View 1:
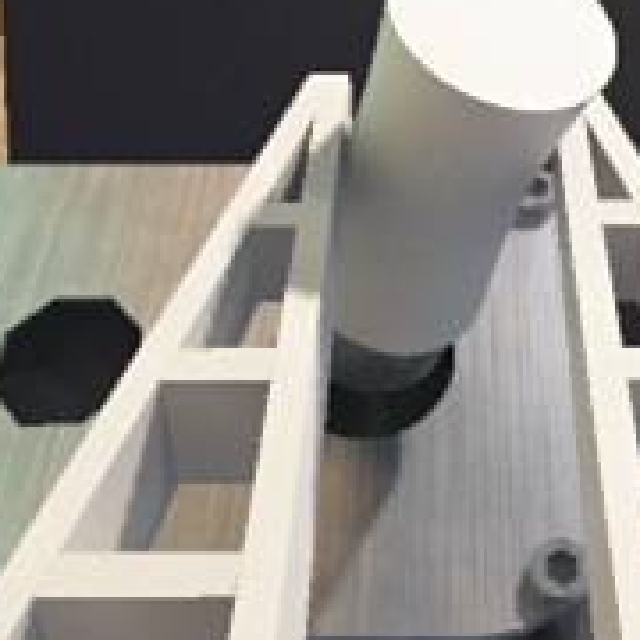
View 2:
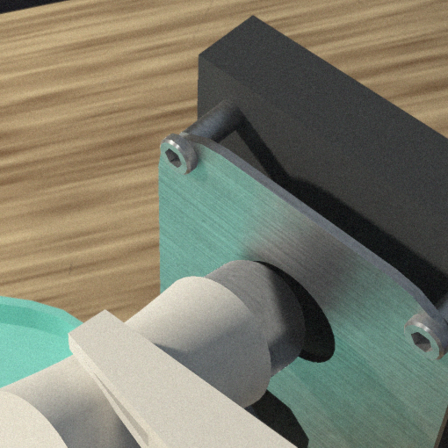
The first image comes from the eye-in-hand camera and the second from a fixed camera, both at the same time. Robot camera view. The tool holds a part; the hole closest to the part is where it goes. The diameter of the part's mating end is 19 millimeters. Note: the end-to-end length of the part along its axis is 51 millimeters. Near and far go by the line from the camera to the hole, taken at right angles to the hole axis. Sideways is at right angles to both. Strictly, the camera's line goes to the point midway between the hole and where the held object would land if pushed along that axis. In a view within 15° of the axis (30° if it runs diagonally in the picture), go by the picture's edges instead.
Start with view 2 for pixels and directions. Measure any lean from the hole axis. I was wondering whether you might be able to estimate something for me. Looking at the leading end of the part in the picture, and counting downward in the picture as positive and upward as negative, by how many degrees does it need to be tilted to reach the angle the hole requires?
-6°

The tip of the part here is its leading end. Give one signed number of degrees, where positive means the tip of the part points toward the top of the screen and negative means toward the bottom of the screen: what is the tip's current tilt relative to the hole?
-6

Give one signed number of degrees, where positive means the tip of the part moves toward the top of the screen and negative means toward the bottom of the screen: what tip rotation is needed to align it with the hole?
6

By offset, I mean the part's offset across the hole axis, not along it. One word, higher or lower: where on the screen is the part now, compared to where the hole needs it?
higher

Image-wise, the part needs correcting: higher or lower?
Lower

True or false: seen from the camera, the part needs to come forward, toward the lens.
True

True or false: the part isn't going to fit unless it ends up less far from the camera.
True

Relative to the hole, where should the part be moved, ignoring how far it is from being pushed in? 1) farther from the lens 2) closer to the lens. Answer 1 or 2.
2

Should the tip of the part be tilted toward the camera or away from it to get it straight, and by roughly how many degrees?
Toward the camera, 16°

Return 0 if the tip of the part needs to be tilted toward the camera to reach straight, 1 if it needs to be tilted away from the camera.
0
